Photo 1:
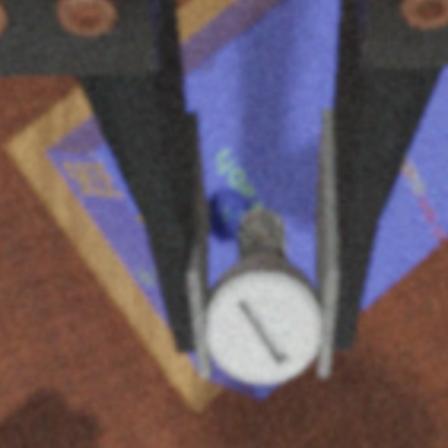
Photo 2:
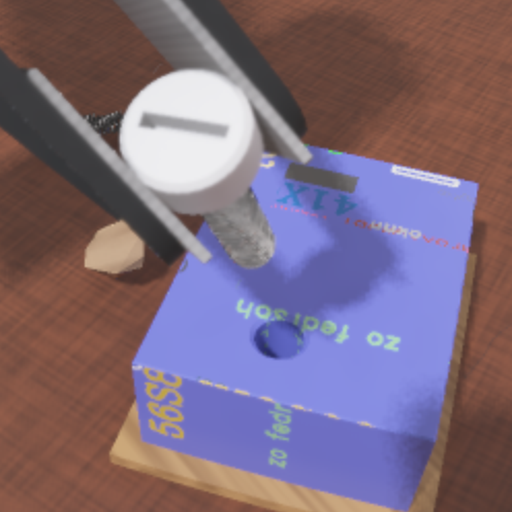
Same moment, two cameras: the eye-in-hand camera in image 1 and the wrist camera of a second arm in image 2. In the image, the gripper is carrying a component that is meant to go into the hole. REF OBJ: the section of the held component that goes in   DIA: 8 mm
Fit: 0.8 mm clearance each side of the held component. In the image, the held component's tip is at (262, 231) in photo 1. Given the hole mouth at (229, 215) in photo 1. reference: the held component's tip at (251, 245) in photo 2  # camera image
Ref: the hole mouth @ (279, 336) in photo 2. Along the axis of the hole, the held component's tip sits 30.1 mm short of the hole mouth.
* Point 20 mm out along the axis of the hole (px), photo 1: (281, 220)
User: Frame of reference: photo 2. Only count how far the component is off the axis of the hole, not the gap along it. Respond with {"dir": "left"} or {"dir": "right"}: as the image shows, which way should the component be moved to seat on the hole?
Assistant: {"dir": "right"}
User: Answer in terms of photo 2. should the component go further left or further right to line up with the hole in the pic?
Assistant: further right
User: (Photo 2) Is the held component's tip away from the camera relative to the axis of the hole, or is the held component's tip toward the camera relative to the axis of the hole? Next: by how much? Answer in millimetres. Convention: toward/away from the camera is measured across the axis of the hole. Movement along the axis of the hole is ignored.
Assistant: Toward, 6.7 mm
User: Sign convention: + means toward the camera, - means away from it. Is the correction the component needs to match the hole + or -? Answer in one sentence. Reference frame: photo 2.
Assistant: The correction is -.
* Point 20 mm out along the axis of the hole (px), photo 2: (286, 262)
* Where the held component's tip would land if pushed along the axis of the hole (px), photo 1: (185, 222)
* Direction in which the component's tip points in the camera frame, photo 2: [0.15, 0.33, 0.93]
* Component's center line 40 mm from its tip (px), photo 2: (190, 138)
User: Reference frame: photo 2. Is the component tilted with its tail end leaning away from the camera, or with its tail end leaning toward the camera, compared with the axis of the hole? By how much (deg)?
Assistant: Toward, 28°
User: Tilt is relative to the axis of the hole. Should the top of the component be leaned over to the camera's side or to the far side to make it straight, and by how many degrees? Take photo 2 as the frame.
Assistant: To the far side, 28 degrees.
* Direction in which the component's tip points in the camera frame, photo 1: [0.01, -0.51, 0.86]
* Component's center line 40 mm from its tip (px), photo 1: (263, 322)
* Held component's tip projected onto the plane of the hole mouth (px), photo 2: (245, 361)
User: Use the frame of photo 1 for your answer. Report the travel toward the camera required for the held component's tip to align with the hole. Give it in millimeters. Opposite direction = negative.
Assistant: -8.7
